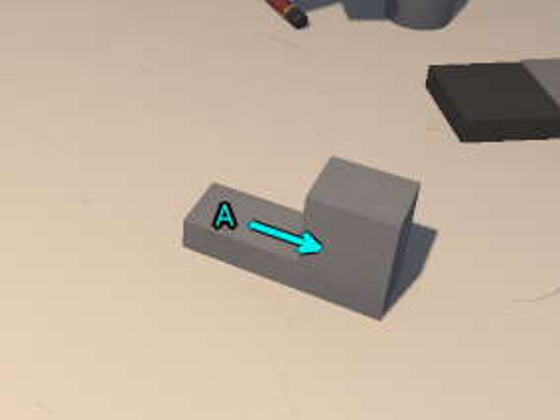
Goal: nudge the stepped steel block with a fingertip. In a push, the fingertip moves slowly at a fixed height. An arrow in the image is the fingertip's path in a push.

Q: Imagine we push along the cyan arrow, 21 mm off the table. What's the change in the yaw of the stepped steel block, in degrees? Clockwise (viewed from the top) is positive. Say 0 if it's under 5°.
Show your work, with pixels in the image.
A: The push goes from [252, 224] to [318, 247].
In the image, it goes mostly right.
The center of mass is at [321, 235]. Projected to the push's height, it's at [322, 227].
The push's line passes below the center of mass.
Pushing right, below the center of mass, turns it counterclockwise.
Answer: -19
